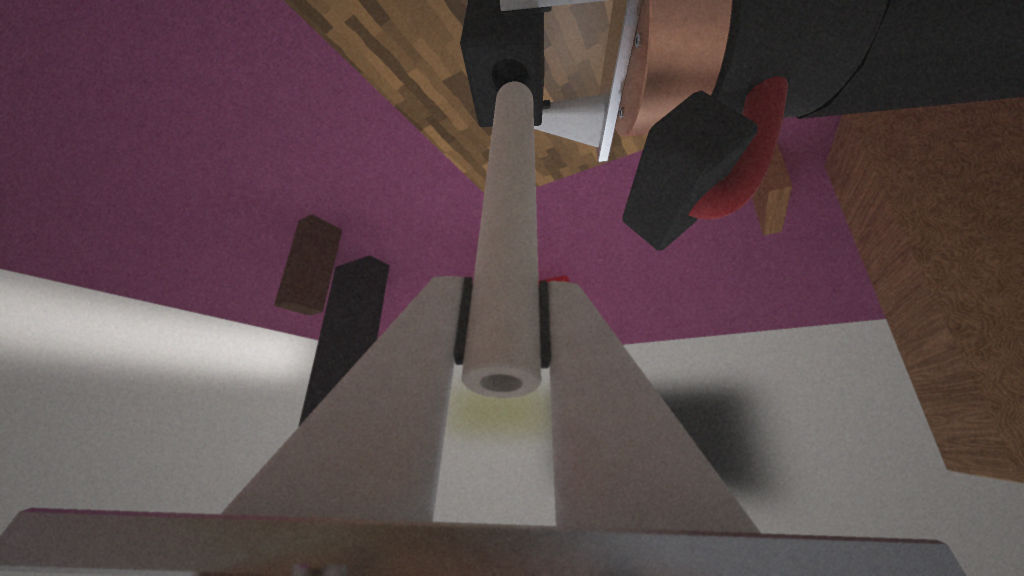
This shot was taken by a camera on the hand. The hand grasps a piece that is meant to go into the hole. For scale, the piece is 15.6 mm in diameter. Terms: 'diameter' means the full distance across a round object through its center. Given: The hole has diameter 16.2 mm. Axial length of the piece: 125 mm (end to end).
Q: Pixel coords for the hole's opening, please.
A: (509, 78)
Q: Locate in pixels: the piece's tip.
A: (514, 101)
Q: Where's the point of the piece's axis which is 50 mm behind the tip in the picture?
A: (511, 168)
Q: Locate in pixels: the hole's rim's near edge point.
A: (511, 60)
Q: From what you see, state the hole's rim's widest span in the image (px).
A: 37 px
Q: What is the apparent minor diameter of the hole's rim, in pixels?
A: 34 px
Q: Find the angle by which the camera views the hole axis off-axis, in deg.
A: 37°
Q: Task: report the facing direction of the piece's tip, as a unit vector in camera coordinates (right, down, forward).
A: [0.03, -0.78, 0.63]
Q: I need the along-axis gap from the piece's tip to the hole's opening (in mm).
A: 14 mm
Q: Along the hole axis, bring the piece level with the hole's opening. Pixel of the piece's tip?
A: (516, 78)
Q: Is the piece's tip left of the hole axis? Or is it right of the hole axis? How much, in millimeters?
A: right, 3 mm
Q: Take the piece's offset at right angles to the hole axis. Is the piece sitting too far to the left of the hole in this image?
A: No
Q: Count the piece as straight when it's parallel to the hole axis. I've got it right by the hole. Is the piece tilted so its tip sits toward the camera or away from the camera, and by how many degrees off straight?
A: Tip away from the camera, 17°
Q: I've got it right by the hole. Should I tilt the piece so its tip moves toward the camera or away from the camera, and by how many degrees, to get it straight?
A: Tip toward the camera, 17°
